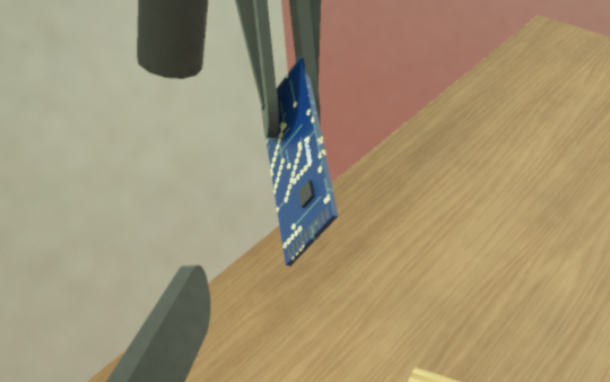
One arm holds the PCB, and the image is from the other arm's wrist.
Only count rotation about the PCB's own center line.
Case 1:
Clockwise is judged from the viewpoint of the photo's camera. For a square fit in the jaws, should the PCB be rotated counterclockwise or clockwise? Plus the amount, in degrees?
counterclockwise, 27°

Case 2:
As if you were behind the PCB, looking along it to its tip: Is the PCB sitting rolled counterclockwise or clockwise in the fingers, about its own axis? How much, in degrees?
counterclockwise, 27°

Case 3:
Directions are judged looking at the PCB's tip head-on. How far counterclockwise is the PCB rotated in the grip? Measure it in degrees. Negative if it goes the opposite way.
-27

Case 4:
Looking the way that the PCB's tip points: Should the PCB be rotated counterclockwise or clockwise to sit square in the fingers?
clockwise
